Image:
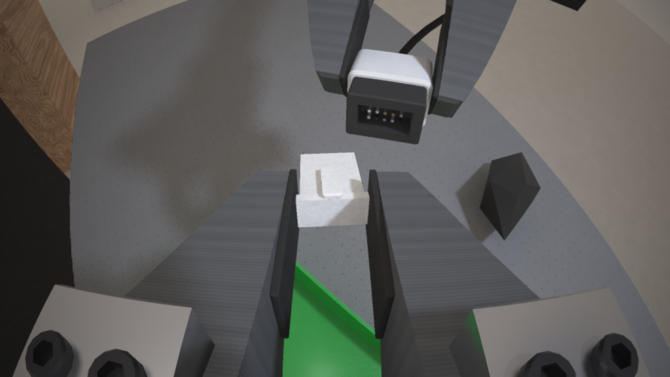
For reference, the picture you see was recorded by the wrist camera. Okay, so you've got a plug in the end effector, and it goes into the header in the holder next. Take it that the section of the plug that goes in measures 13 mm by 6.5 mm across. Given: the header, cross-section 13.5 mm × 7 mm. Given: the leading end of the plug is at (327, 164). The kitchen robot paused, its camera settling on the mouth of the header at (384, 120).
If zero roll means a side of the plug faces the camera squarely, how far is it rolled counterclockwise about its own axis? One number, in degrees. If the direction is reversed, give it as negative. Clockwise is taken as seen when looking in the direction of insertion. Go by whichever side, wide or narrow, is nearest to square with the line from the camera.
-5
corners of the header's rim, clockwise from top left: (357, 104), (413, 113), (409, 135), (356, 127)
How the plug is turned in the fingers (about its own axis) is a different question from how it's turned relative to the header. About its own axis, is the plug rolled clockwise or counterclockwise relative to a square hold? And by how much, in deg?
0°
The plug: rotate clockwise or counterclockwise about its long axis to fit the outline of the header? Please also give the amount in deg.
1° clockwise
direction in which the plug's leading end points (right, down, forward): [-0.08, -0.58, 0.81]
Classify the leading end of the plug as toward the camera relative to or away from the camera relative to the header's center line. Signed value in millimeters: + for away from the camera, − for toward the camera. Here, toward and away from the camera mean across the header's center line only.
10.8
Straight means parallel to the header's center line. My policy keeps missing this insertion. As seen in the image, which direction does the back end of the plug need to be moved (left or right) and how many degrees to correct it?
Left, 15 degrees
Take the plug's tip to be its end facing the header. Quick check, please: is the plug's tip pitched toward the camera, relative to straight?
No
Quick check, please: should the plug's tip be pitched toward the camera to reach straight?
Yes
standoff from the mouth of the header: 9.4 mm
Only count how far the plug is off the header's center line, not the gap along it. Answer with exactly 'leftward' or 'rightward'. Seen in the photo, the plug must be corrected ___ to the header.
rightward
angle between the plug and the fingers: 5°
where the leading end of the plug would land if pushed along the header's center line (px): (336, 140)
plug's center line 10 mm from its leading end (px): (330, 187)
